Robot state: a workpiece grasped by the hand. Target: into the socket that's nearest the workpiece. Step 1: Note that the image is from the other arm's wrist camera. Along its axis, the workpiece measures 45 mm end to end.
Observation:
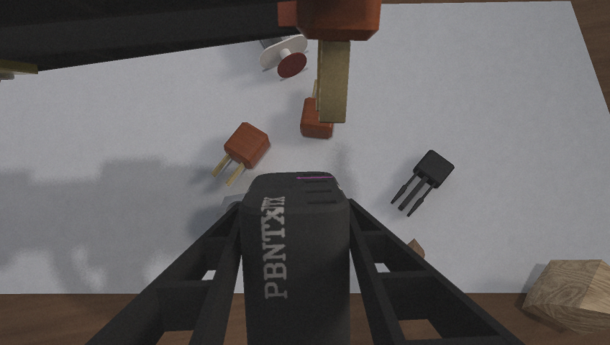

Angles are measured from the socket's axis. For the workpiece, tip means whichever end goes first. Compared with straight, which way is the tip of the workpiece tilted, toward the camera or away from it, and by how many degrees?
Away from the camera, 11°

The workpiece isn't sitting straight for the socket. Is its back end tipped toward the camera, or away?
Toward

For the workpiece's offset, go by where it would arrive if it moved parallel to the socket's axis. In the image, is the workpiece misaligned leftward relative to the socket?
No

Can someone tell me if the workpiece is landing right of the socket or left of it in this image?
It's landing right of it.

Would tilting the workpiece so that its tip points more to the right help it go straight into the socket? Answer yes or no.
yes

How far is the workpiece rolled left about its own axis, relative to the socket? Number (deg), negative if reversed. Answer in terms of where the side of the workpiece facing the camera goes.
0

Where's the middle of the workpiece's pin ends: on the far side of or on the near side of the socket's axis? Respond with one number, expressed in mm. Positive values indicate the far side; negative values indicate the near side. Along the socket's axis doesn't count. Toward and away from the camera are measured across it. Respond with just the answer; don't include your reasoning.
-9

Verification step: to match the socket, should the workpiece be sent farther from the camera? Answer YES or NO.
YES

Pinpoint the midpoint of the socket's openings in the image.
[319, 196]

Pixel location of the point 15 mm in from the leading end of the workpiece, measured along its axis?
[332, 55]

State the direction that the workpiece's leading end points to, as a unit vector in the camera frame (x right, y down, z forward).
[-0.03, 0.93, 0.37]

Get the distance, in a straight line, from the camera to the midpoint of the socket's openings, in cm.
10.6 cm

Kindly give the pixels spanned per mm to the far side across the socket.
0.9

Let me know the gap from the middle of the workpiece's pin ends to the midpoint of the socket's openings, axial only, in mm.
23

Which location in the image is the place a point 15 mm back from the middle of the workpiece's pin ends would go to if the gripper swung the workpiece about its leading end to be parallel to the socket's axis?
[328, 55]

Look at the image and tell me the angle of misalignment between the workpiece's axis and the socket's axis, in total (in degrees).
12
